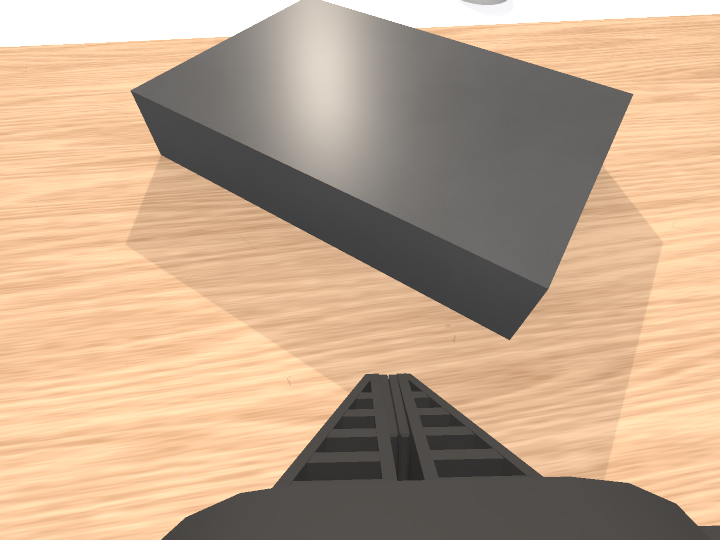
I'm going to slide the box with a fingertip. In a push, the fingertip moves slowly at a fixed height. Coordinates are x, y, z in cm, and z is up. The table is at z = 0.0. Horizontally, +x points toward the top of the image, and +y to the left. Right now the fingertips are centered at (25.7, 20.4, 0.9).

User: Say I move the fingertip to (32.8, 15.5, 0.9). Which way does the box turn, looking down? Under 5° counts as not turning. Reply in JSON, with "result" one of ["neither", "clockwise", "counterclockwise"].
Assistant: {"result": "counterclockwise"}

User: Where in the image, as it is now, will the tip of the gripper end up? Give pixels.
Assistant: (514, 203)

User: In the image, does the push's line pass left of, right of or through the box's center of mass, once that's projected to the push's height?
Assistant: Right of it
